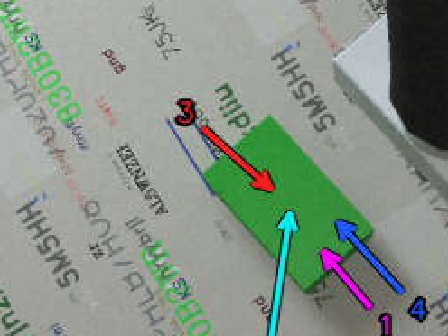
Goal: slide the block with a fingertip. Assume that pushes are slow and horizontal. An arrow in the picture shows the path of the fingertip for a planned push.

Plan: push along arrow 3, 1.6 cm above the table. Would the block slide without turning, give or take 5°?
Yes
